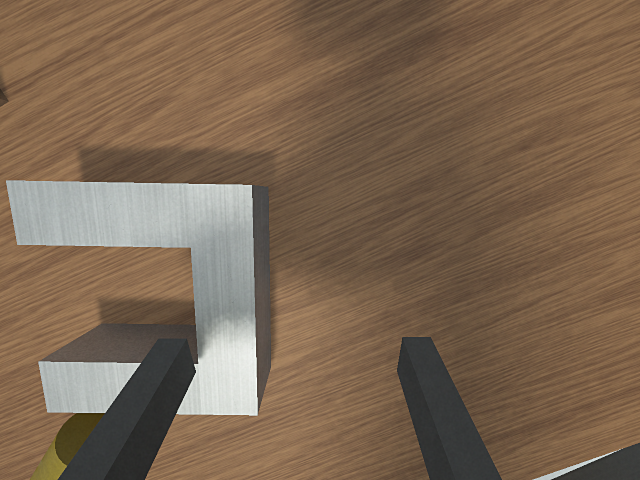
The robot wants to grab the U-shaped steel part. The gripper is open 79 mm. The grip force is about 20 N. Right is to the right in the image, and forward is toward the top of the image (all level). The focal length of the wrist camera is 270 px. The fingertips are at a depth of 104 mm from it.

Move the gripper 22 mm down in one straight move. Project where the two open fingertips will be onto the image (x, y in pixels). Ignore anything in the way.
(215, 325) and (384, 324)

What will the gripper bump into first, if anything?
The U-shaped steel part

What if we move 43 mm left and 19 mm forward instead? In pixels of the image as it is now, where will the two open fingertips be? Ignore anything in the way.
(73, 305) and (286, 304)

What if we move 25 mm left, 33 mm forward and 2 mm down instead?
(120, 269) and (334, 268)

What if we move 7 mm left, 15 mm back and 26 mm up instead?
(131, 451) and (396, 450)

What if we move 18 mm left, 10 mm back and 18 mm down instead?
(171, 351) and (345, 350)

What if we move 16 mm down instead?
(209, 331) and (388, 330)

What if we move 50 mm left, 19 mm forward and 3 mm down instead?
(62, 304) and (269, 303)
